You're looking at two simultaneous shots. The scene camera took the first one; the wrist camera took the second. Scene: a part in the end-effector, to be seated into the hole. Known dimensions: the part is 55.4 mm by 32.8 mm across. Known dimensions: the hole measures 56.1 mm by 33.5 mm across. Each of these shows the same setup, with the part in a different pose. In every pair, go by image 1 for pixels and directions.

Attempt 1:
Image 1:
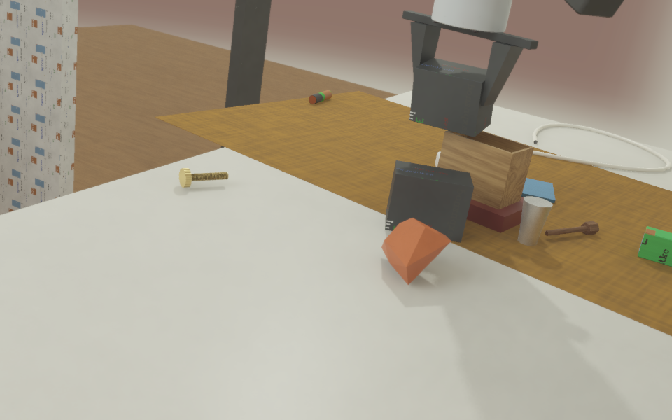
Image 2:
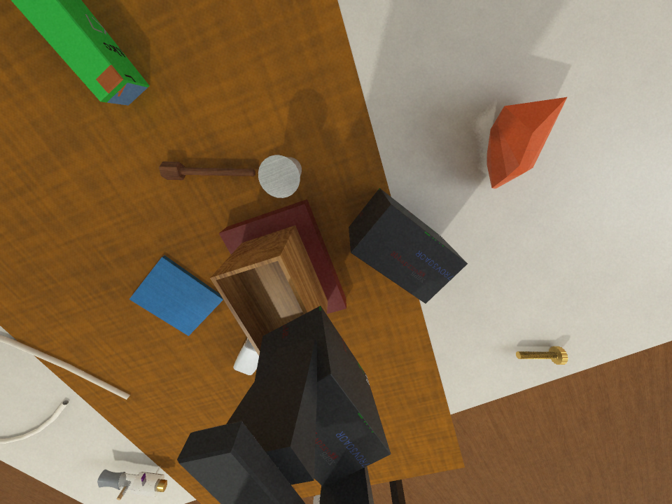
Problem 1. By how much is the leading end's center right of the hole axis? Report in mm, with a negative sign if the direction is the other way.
-33.1
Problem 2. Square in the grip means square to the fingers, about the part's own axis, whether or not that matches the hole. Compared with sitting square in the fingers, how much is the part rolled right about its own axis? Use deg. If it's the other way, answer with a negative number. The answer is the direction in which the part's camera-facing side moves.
8
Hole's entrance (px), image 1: (489, 139)
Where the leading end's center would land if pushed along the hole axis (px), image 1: (448, 131)
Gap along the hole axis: 7.3 mm

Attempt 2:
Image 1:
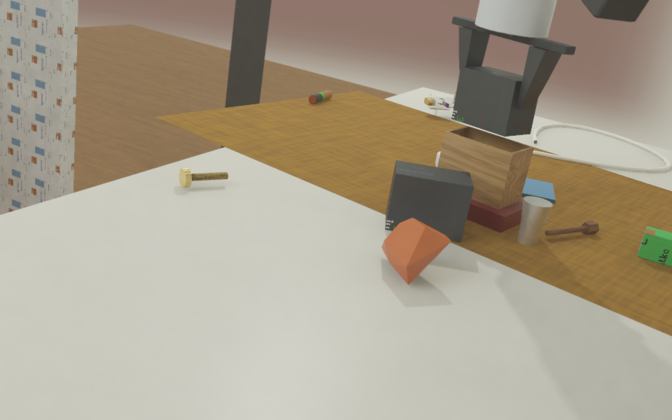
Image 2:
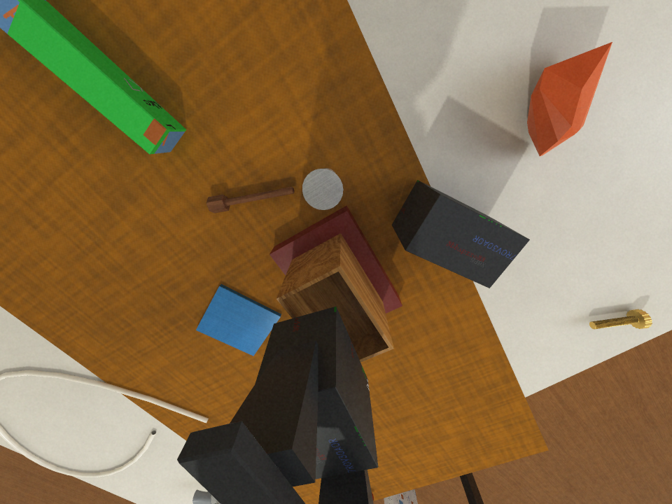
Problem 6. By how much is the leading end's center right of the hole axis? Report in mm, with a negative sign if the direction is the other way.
-1.6
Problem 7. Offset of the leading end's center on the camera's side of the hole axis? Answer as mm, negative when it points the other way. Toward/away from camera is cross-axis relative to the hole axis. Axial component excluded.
-15.2
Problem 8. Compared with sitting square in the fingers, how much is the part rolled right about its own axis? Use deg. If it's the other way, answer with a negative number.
0
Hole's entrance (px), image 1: (489, 139)
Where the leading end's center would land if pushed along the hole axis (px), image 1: (488, 134)
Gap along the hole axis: 6.6 mm

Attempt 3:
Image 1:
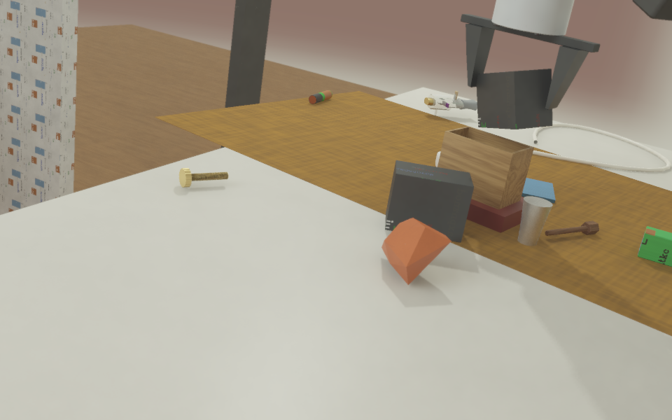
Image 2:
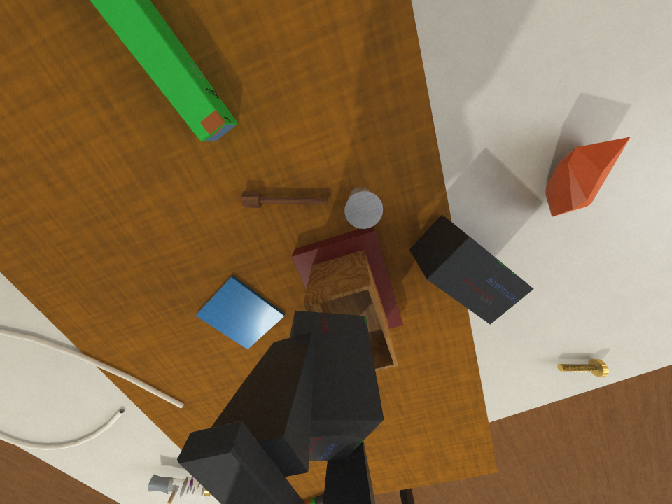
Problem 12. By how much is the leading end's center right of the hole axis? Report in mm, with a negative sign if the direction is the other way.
16.4
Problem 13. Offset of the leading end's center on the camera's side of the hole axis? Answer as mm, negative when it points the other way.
-9.5
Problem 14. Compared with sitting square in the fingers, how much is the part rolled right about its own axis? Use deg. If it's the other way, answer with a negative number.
-32
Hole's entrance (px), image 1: (489, 139)
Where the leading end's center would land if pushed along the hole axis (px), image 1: (510, 140)
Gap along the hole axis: 11.9 mm

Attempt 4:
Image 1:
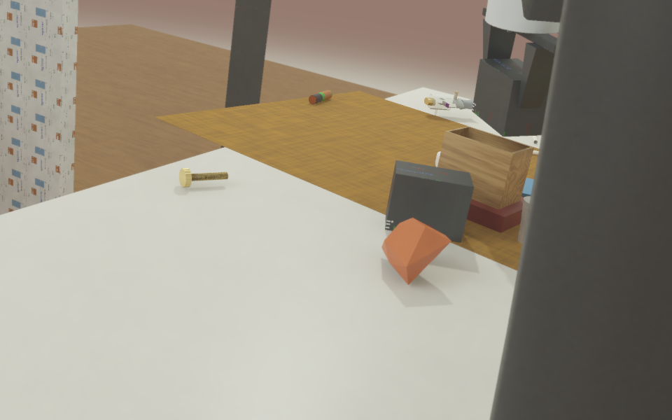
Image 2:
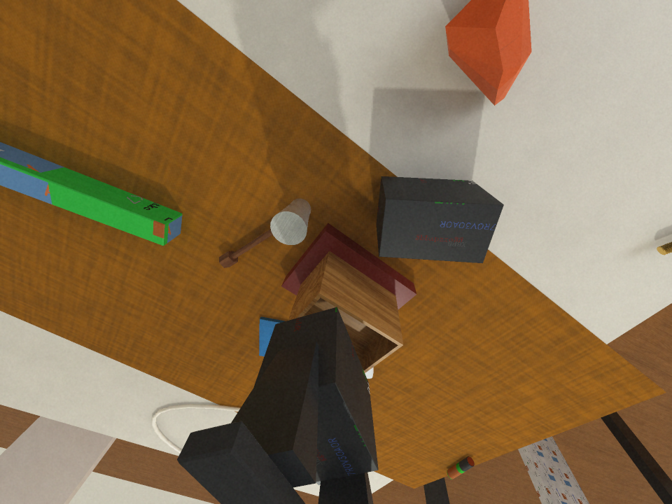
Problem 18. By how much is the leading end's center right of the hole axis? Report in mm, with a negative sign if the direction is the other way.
9.4
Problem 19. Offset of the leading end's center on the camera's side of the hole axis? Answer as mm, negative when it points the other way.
1.9
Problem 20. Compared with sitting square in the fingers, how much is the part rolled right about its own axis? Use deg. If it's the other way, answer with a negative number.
0
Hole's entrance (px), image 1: (489, 139)
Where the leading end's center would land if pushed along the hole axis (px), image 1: (501, 142)
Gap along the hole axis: 15.7 mm

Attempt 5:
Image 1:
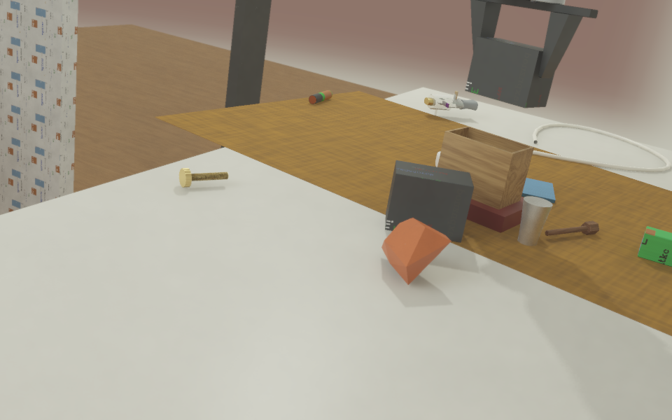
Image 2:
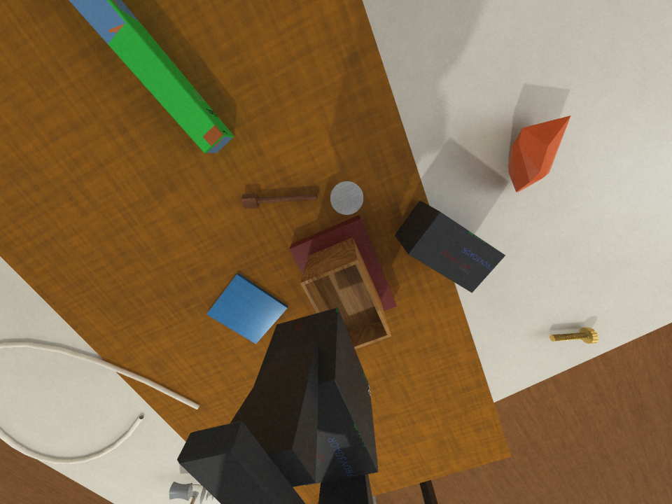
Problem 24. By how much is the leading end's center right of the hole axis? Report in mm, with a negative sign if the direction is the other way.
4.5
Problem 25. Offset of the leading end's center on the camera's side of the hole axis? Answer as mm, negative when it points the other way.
-14.8
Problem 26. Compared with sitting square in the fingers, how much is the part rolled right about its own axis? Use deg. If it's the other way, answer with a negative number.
0
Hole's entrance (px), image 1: (489, 139)
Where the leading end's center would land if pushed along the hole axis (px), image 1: (496, 136)
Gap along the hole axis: 30.9 mm

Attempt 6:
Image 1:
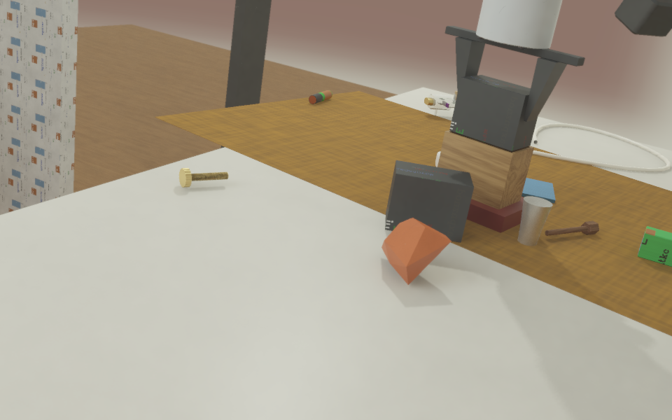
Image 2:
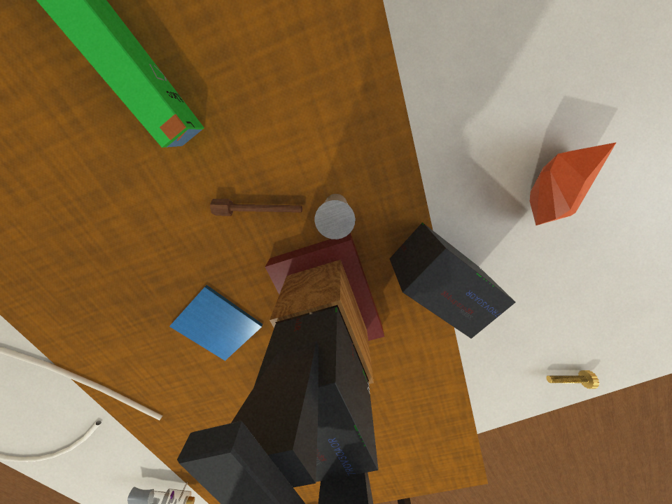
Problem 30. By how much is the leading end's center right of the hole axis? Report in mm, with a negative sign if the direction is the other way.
0.0
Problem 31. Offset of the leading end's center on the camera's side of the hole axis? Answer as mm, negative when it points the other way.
0.0
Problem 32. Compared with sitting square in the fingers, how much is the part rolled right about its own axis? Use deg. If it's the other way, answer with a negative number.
0
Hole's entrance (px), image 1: (489, 139)
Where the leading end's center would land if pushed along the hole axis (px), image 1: (489, 139)
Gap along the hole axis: 0.9 mm
